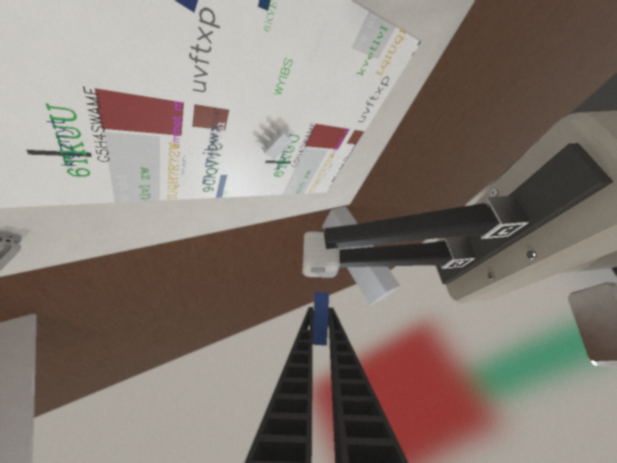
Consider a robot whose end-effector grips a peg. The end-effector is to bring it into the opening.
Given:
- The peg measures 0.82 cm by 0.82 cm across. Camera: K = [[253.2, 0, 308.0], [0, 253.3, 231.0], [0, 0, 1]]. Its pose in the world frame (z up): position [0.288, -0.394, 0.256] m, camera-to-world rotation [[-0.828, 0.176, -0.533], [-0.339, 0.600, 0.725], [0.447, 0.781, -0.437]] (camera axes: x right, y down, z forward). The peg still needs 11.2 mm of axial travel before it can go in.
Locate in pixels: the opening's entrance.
(317, 269)
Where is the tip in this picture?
(321, 292)
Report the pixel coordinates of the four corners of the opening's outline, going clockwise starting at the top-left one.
(311, 266), (325, 267), (324, 272), (310, 272)
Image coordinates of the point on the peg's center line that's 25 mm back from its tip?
(319, 338)
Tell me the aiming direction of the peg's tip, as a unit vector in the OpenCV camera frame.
[0.07, -0.96, 0.28]
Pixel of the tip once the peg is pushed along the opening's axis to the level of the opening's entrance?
(321, 274)
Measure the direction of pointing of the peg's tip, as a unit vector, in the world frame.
[-0.37, -0.39, -0.84]
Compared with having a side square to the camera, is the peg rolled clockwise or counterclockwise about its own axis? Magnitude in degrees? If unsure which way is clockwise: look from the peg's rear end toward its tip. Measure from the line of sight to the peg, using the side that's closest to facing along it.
Unclear from this view: probably between 29 degrees clockwise and 5 degrees counterclockwise. I'd look again from closer, or from another side.
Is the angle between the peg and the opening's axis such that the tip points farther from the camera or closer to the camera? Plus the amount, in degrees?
closer, 13 degrees
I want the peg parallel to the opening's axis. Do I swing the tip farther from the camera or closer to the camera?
farther
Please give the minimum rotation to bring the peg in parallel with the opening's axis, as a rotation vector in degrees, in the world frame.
[12, 2, -6]
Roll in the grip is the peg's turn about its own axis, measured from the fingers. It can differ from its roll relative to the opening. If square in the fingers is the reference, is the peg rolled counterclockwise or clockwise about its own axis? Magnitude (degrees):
Unclear from this view: somewhere between 16 degrees clockwise and 18 degrees counterclockwise. I'd look again from closer, or from another side.
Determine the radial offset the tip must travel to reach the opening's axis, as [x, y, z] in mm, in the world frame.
[4.9, -5.9, -1.3]
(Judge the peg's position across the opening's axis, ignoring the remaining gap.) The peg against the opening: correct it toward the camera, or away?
toward the camera
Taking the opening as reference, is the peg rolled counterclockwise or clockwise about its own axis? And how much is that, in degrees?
Unclear from this view: somewhere between 10 degrees clockwise and 24 degrees counterclockwise. I'd look again from closer, or from another side.
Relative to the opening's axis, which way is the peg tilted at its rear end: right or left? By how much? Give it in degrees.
left, 3 degrees
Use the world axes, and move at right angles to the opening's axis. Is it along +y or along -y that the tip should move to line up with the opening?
-y
